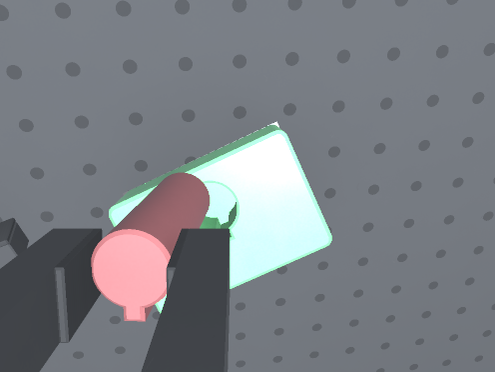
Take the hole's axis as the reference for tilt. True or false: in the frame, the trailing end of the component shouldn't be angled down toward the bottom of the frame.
True
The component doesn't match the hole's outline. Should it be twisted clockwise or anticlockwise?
anticlockwise
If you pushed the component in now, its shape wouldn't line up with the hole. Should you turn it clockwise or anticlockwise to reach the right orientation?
Turn it anticlockwise.
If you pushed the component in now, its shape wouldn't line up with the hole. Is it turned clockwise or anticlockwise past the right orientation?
It's turned clockwise past it.
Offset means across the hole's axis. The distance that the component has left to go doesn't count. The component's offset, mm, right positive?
-10 mm
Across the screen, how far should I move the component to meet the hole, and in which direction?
10 mm to the right
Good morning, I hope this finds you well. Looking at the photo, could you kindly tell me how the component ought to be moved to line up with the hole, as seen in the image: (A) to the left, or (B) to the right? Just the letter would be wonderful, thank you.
B
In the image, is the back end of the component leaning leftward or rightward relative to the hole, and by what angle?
Leftward, 5°
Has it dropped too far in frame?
No
